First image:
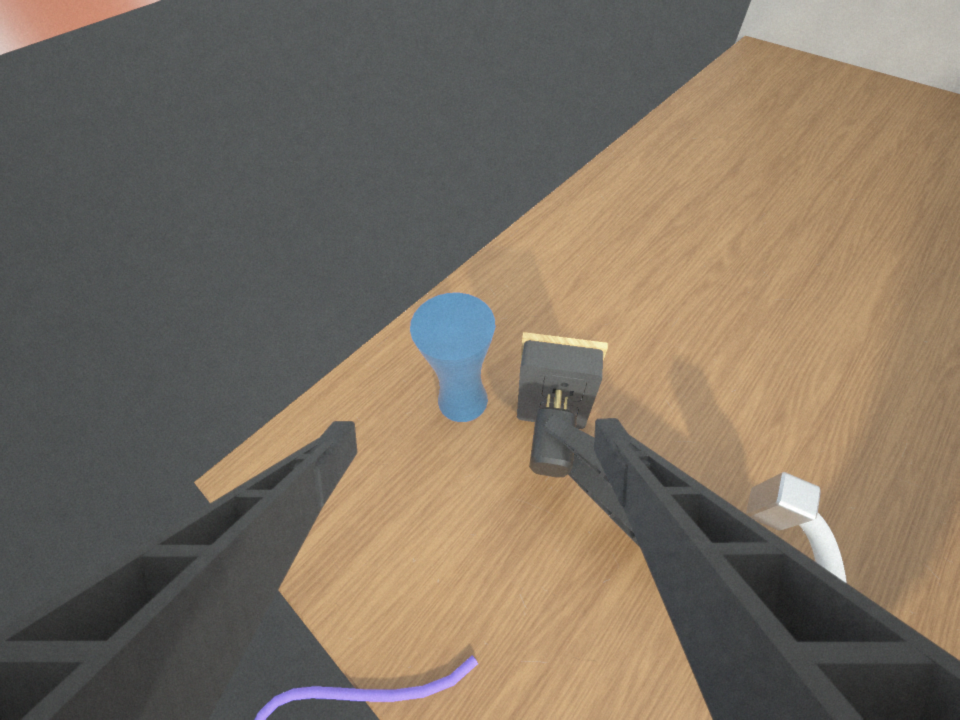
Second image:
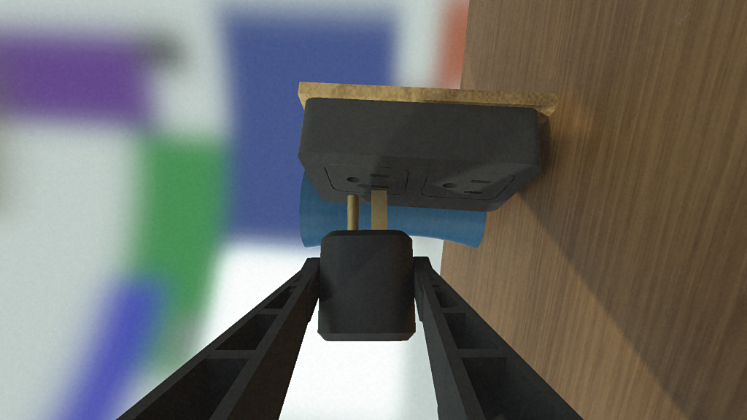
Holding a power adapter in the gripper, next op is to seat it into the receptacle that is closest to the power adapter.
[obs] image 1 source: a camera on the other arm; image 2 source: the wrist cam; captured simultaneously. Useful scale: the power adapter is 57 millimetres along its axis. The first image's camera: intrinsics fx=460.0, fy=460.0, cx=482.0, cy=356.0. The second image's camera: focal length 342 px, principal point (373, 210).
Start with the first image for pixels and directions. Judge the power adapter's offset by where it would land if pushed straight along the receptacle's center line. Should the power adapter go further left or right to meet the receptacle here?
right

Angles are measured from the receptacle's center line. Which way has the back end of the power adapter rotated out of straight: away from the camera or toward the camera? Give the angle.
Away from the camera, 5°
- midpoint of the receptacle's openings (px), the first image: (563, 388)
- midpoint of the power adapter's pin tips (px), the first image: (558, 394)
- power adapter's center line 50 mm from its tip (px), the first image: (551, 459)
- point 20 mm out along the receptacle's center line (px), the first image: (561, 412)
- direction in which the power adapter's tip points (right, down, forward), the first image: [0.18, -0.86, 0.48]
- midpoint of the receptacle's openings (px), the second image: (367, 180)
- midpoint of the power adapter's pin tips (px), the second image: (367, 195)
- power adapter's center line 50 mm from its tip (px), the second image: (367, 318)
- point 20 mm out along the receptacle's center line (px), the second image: (363, 227)
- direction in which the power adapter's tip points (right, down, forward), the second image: [-0.01, -0.96, 0.29]
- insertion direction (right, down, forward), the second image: [0.07, -0.96, 0.28]
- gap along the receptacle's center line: 5.2 mm
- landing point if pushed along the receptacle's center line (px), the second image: (368, 183)
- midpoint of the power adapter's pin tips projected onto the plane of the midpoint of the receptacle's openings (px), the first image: (558, 388)
